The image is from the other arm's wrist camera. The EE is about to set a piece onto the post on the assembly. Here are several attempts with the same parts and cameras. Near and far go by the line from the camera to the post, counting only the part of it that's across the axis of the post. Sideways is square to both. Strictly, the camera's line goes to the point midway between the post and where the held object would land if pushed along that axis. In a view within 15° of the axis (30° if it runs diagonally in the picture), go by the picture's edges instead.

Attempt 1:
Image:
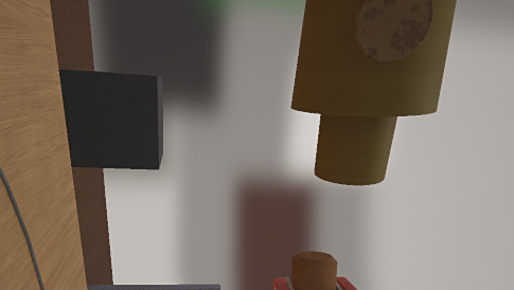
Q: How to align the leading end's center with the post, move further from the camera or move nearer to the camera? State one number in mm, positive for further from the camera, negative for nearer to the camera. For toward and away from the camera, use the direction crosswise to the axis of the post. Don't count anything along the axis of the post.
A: 1.5
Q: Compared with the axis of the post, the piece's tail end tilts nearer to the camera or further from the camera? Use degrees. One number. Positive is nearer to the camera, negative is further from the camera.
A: 16

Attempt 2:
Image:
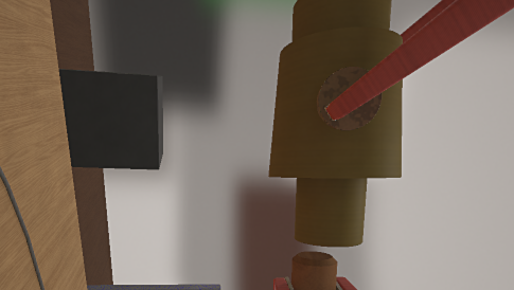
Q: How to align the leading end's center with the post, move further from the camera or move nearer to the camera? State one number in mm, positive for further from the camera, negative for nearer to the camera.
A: 5.4
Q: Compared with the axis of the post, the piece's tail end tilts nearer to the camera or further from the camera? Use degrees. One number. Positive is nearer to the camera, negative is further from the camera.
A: 0

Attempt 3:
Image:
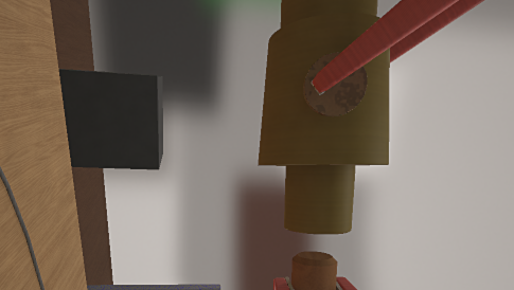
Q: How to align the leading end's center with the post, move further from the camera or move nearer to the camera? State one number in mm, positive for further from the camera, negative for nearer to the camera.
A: 5.4
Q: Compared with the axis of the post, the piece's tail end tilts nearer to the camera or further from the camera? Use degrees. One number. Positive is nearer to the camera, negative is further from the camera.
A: 0

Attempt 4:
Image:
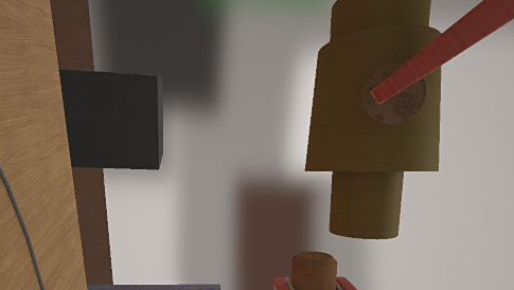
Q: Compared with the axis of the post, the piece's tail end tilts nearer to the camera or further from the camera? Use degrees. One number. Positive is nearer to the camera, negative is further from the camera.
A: 0

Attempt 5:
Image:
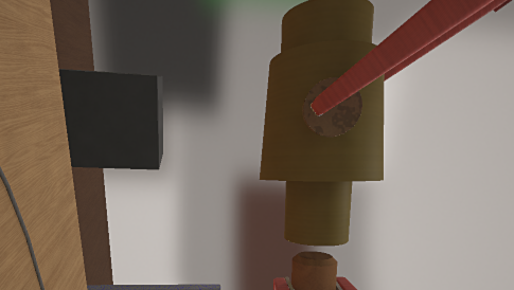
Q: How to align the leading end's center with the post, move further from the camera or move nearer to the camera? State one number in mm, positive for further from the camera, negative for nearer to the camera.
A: 0.0
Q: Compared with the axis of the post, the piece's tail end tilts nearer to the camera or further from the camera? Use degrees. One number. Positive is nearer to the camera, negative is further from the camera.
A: 0

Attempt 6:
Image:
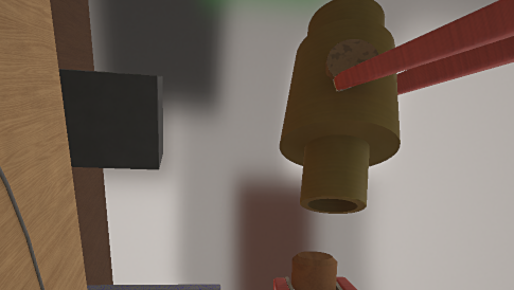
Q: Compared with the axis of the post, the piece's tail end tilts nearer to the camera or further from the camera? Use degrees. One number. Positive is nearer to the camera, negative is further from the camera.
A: -22

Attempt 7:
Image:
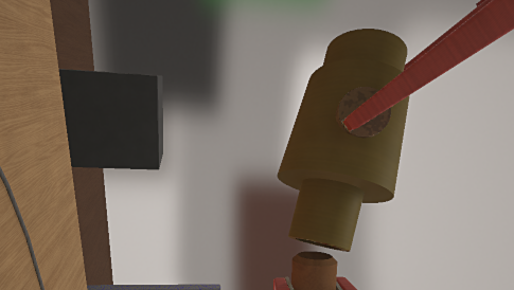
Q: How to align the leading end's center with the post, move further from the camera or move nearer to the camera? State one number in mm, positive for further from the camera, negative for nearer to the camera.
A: -1.3
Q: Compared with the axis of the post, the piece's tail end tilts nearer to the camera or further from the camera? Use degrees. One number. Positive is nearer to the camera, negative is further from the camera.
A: -16

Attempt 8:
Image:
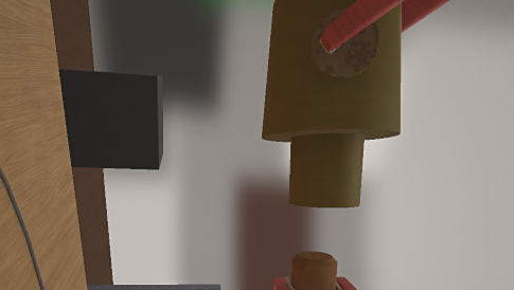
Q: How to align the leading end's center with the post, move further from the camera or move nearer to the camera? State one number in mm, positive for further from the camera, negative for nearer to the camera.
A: 9.1
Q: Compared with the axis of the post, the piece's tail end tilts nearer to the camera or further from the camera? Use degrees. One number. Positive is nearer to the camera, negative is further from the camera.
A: 0
